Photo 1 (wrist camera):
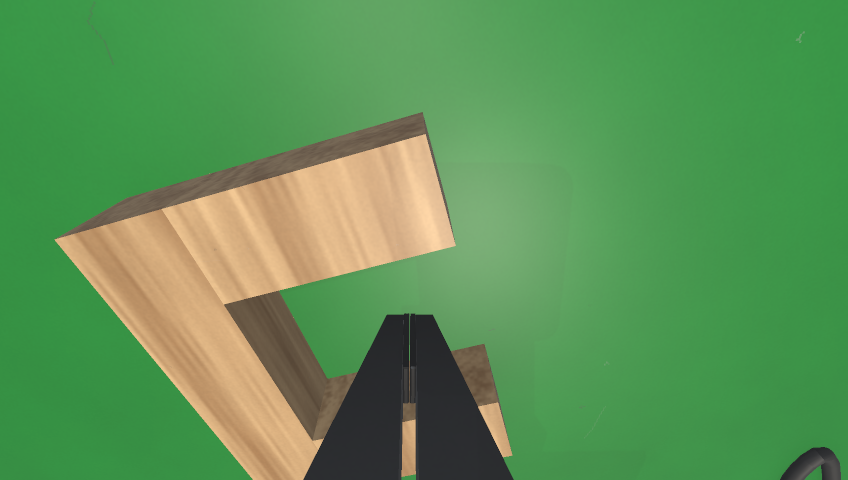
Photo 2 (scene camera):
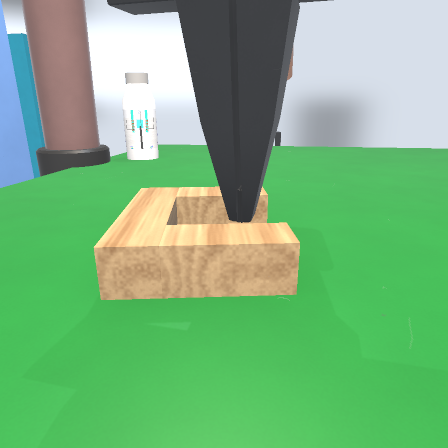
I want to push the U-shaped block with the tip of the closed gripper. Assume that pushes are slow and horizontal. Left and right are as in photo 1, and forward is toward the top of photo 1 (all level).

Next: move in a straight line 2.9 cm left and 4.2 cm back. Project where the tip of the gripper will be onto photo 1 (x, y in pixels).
(315, 438)

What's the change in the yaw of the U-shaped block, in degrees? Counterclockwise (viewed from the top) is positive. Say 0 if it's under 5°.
-18

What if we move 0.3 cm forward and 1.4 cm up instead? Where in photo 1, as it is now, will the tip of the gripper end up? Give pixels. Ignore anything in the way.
(409, 363)

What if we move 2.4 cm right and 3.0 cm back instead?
(495, 407)

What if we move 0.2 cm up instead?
(409, 335)

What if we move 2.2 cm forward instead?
(408, 255)
